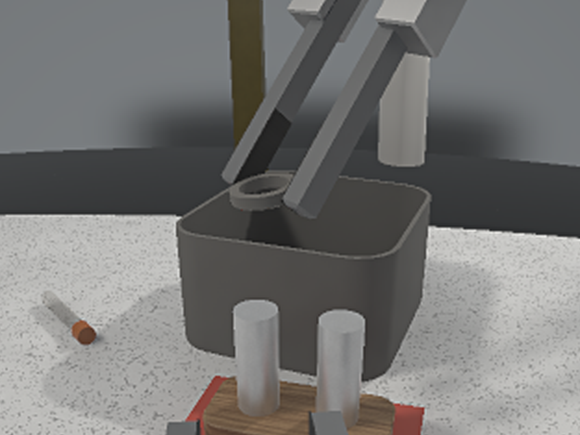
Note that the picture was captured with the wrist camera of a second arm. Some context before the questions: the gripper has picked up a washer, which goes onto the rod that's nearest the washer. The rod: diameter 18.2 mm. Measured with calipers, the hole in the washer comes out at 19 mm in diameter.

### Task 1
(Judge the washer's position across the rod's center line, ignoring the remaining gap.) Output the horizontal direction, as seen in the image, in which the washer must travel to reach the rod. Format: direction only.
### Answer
left

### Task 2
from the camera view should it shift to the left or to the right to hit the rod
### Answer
to the left

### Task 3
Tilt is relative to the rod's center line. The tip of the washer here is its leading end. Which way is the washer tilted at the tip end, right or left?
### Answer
Right

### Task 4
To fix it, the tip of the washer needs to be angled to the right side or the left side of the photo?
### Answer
It needs to be angled to the left side.

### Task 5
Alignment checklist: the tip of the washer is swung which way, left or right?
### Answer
right

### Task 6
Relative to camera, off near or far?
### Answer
Far

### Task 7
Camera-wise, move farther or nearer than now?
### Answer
Nearer
